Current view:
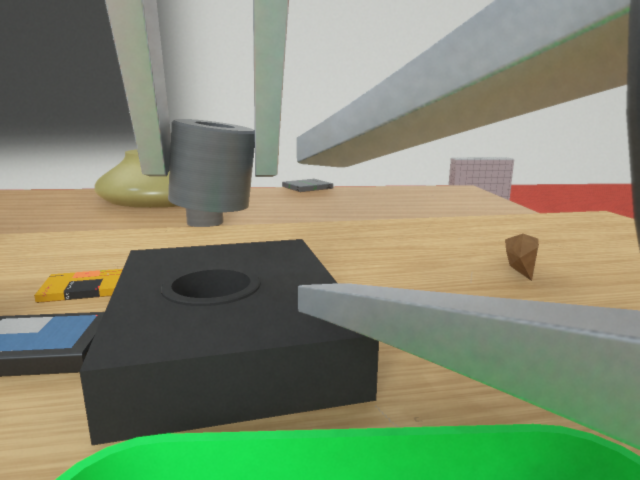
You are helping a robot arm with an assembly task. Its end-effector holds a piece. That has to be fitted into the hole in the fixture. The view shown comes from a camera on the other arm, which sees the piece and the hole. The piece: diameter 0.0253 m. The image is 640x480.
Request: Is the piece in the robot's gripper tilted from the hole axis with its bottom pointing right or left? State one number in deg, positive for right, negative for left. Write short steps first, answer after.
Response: Bottom at (209, 201)
20 mm back along its center line: (214, 138)
If it were straight, that would be at (205, 137)
The difference has a component of 8.7 px right
At about 3.32 px/mm, that's 8.7 / 3.32 = 2.6 mm
Its back end leans asin(2.6 / 20) = 7° that way, so its bottom points left
Final answer: -7

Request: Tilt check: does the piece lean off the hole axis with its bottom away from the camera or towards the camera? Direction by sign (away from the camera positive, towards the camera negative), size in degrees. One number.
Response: 3
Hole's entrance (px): (211, 282)
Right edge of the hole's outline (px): (250, 279)
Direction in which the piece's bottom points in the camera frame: [-0.14, 0.94, 0.30]
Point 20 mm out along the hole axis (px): (207, 226)
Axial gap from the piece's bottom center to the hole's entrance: 28.8 mm
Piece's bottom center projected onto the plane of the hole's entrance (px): (214, 284)
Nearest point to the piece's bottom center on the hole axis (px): (206, 200)
